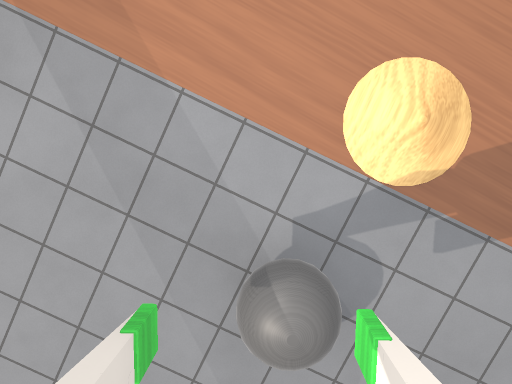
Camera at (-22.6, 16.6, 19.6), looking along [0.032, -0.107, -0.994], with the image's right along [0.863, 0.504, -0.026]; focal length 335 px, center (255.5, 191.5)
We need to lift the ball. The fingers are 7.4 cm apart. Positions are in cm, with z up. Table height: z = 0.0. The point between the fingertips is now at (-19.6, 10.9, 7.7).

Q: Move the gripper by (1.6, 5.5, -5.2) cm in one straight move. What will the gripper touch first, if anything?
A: Nothing
